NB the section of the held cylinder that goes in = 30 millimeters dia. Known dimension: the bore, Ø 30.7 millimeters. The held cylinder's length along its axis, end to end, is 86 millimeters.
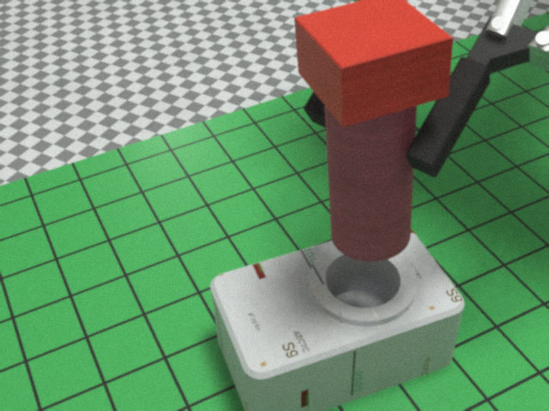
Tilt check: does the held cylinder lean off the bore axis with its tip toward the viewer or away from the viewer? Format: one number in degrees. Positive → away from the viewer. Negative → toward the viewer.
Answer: -1.4
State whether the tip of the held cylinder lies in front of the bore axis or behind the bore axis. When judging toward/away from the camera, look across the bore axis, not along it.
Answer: in front
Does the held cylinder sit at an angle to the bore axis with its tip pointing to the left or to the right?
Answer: right
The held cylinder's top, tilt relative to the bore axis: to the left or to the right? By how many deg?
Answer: left, 3.3°
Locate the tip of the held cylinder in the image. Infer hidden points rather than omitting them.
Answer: (370, 233)
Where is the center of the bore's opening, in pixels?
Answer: (362, 278)
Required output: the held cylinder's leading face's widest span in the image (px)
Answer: 79 px
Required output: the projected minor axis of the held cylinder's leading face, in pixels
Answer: 54 px
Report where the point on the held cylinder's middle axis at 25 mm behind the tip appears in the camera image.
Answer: (370, 182)
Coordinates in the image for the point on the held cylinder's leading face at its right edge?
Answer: (410, 235)
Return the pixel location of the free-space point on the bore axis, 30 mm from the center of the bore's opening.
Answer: (366, 226)
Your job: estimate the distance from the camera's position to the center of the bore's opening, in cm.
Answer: 29.7 cm
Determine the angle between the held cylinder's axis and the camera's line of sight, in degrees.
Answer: 46.7°
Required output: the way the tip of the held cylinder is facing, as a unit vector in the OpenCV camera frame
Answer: [0.09, 0.75, 0.65]
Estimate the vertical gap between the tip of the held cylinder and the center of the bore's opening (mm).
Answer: 28.0 mm
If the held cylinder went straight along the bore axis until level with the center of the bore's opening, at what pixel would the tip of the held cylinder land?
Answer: (366, 282)
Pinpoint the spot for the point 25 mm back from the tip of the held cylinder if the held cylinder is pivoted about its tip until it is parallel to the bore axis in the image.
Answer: (374, 184)
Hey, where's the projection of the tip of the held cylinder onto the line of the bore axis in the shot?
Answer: (366, 230)
